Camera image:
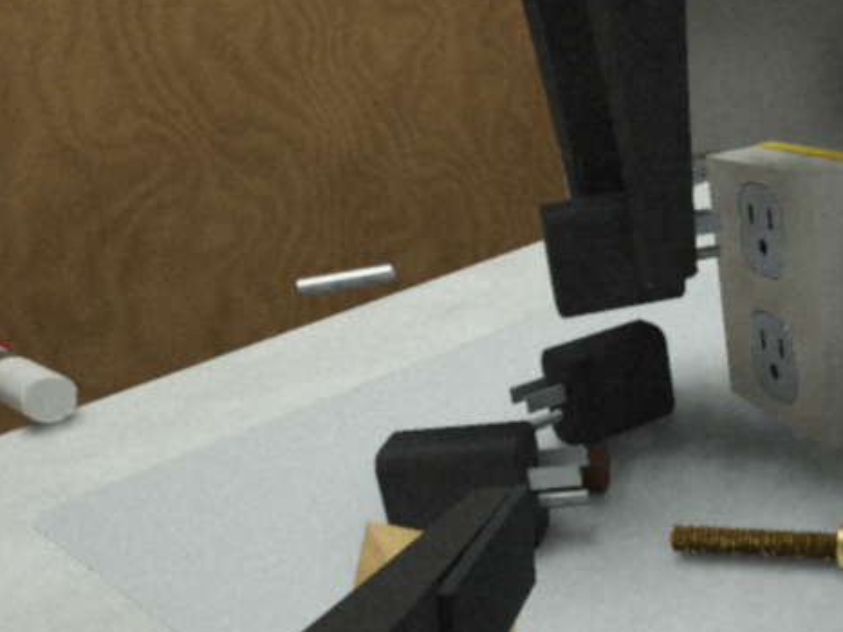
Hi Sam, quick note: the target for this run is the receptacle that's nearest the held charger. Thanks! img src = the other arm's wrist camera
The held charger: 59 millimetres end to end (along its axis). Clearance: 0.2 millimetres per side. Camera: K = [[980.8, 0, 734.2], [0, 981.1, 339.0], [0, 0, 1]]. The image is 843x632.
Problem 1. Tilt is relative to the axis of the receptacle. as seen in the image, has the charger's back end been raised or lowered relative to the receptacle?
it's been raised.
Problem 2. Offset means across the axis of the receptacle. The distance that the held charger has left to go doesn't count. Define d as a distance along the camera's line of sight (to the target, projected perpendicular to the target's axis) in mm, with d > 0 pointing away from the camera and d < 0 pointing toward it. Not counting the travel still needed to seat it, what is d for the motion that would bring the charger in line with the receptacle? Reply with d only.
-4.7
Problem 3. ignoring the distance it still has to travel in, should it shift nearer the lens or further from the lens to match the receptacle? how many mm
nearer the lens, 4.7 mm
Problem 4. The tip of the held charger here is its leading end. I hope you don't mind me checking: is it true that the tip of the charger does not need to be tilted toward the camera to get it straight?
Yes
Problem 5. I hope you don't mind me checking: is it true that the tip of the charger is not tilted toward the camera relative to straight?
No
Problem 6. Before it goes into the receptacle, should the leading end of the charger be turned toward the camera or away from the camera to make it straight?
away
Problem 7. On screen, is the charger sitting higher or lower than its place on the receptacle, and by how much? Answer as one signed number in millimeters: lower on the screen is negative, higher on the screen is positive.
+2.3 mm
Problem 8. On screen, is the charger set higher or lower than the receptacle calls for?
higher
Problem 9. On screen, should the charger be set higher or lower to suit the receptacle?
lower
